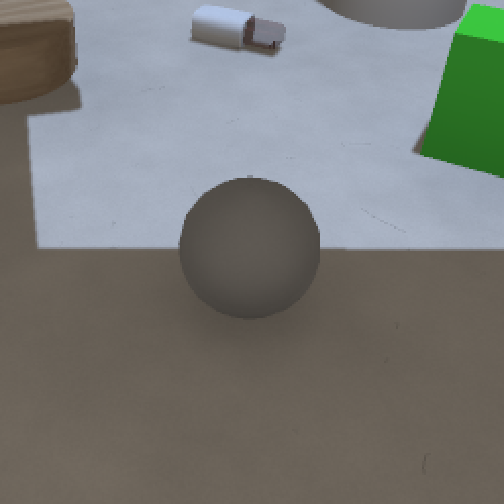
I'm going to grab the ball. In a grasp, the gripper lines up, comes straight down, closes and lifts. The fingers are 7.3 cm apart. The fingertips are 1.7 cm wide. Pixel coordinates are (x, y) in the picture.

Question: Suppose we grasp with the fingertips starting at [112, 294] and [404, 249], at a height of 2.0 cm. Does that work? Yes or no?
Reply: Yes
